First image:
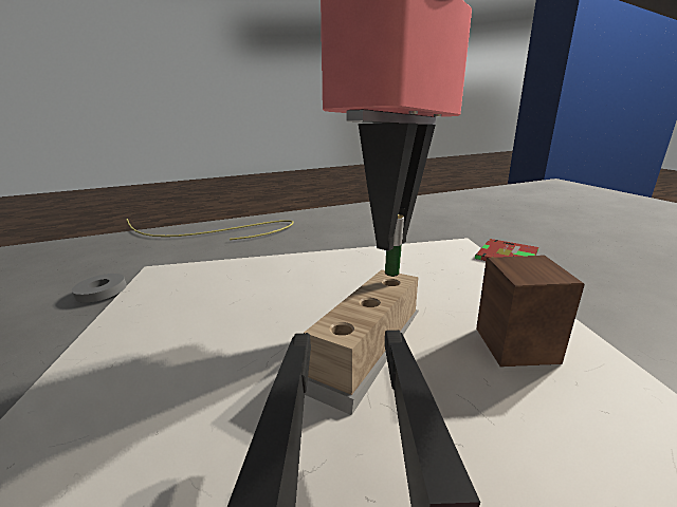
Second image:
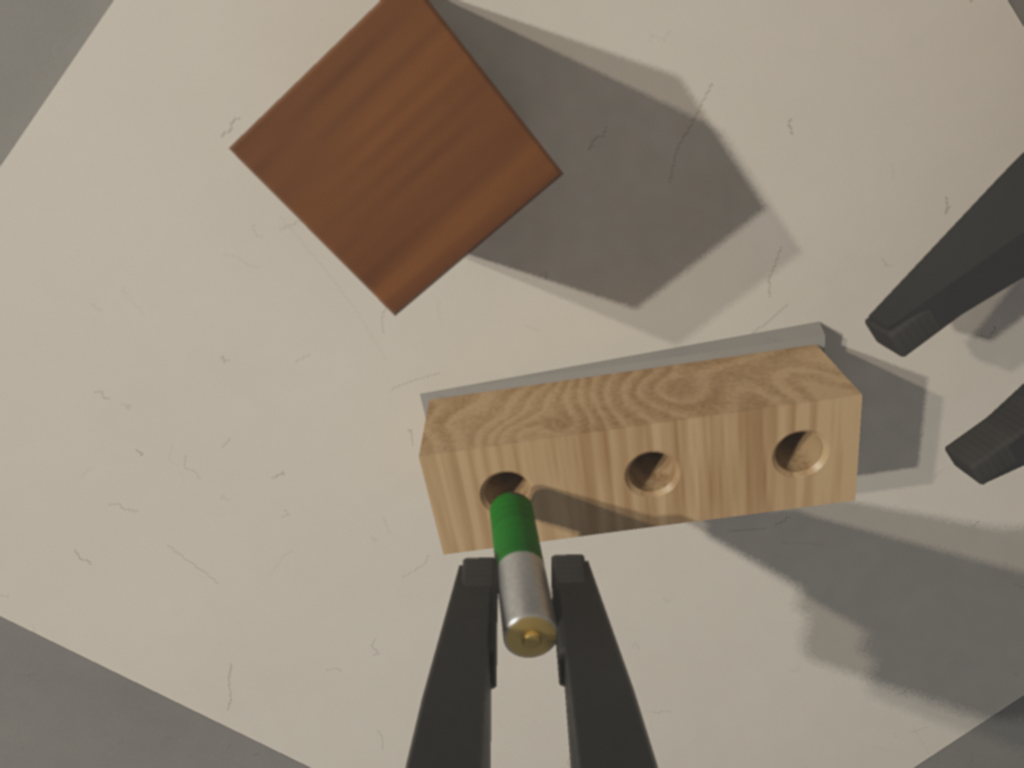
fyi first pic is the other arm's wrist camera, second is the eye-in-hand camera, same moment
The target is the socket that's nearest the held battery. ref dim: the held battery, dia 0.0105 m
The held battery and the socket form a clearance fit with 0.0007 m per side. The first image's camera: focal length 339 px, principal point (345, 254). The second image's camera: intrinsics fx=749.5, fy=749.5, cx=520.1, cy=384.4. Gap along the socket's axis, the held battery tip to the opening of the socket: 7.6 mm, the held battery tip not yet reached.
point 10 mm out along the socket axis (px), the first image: (391, 269)
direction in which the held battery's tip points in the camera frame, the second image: [-0.10, -0.39, 0.92]
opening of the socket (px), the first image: (391, 282)
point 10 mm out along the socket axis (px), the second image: (507, 518)
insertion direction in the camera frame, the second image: [-0.02, -0.46, 0.89]
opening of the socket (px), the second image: (507, 494)

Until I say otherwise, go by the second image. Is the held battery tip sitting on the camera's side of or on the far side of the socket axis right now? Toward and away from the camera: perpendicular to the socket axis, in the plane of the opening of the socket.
camera's side

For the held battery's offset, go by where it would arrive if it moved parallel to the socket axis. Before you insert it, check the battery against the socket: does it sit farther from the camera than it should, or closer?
Closer

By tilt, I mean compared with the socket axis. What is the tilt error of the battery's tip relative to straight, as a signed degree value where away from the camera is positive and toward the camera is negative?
+4°

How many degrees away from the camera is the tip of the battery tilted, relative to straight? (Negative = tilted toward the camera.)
4°
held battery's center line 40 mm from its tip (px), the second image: (528, 623)
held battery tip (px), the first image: (391, 273)
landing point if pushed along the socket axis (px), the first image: (391, 283)
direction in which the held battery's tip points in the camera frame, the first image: [-0.01, 0.90, 0.43]
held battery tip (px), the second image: (511, 510)
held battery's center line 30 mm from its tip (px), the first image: (394, 235)
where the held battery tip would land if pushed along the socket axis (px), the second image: (510, 491)

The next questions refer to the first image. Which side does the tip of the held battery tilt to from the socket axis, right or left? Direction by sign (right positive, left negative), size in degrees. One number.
-1

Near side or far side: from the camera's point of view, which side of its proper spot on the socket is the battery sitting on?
Near side

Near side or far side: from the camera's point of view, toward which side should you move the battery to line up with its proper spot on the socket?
Far side
